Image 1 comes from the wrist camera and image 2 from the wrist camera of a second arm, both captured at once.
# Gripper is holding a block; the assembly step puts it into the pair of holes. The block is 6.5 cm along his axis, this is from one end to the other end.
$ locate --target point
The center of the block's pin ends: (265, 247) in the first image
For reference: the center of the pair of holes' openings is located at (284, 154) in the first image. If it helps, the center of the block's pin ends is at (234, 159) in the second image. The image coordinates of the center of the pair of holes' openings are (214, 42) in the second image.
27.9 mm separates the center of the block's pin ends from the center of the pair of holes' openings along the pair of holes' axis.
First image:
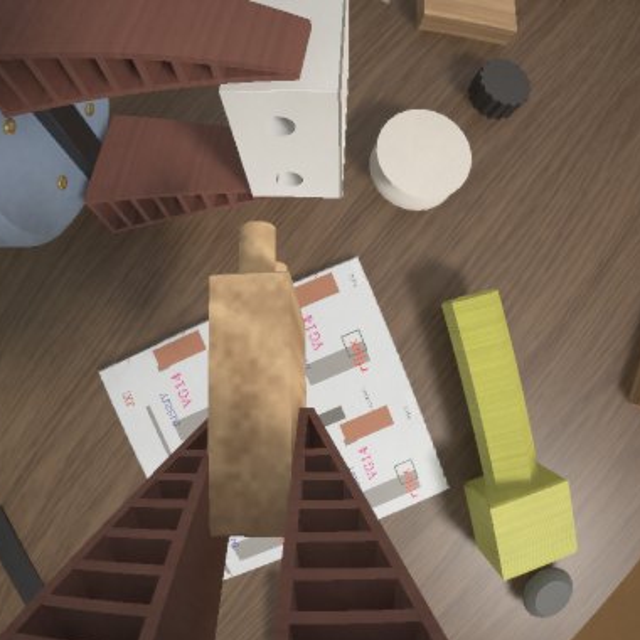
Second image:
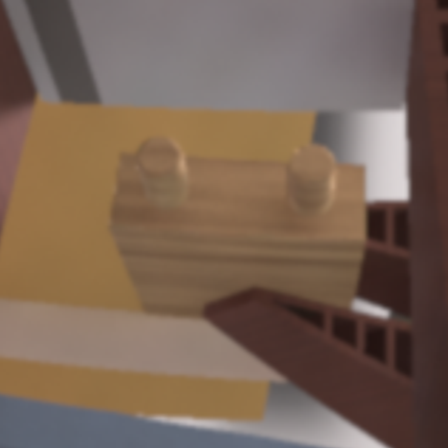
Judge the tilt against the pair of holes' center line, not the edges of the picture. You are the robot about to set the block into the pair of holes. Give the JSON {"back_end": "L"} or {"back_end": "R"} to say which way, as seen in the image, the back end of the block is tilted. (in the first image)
{"back_end": "R"}
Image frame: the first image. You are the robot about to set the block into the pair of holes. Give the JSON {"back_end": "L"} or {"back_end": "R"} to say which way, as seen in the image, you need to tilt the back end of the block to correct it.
{"back_end": "L"}
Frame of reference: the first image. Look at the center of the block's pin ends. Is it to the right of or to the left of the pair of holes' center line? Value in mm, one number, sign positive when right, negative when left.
-2.2
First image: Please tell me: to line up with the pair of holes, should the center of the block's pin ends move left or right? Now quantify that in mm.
2.2 mm right
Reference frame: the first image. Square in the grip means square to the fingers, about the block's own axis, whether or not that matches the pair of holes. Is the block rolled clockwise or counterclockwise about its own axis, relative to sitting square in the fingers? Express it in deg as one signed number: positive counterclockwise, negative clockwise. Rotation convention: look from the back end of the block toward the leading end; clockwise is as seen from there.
+0.1
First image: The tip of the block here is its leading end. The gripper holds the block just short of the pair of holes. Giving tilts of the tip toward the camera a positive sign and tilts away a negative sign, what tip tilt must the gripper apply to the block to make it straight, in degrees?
-1.8°
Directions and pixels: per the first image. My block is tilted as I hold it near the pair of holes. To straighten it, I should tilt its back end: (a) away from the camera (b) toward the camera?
b
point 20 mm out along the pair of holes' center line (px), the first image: (277, 220)
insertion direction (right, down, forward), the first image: [0.07, -0.99, 0.12]
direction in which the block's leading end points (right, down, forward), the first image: [-0.02, -1.00, 0.08]
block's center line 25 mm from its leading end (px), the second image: (241, 220)
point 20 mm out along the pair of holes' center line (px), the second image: (227, 122)
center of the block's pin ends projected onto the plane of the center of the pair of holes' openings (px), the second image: (218, 54)
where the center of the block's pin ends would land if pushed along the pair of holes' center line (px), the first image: (276, 153)
